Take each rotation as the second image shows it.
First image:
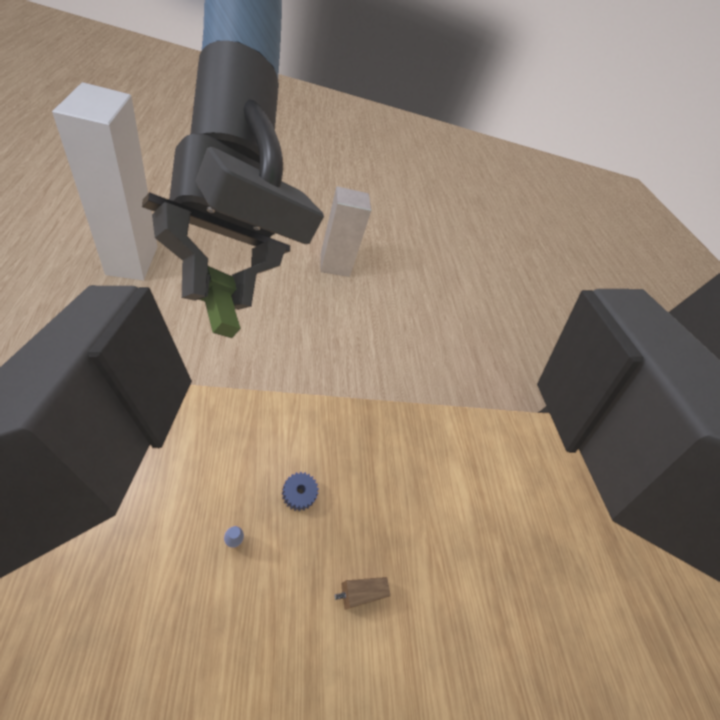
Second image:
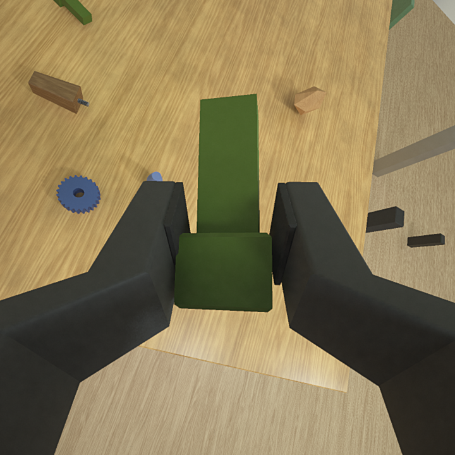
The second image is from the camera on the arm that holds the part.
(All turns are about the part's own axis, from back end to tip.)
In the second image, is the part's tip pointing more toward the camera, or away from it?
away

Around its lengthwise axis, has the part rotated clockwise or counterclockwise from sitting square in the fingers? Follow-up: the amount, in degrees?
counterclockwise, 9°
